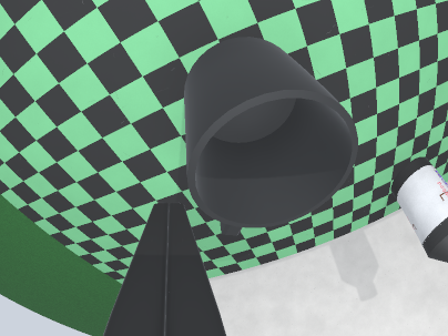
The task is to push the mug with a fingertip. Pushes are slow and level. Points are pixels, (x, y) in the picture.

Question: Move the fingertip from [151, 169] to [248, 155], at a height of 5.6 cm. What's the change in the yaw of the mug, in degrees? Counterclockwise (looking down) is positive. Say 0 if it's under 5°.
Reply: 0
